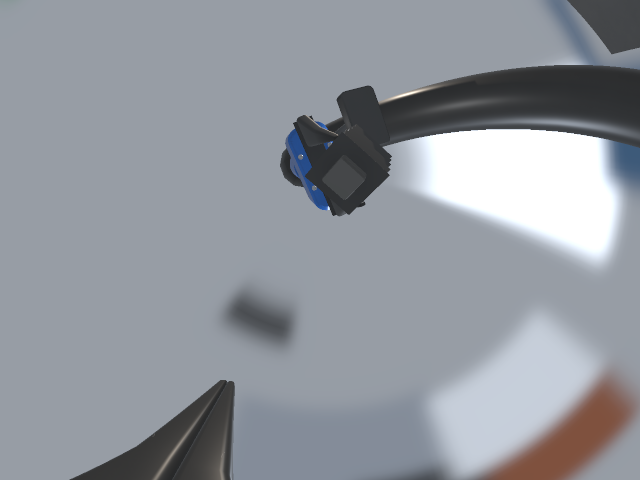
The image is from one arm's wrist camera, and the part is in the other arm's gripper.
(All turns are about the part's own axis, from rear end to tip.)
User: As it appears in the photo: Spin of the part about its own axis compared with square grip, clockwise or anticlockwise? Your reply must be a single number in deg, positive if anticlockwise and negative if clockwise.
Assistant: 28
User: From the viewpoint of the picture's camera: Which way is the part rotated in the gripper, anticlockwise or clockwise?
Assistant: Anticlockwise
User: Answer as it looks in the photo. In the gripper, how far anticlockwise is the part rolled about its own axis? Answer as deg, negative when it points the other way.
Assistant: 28
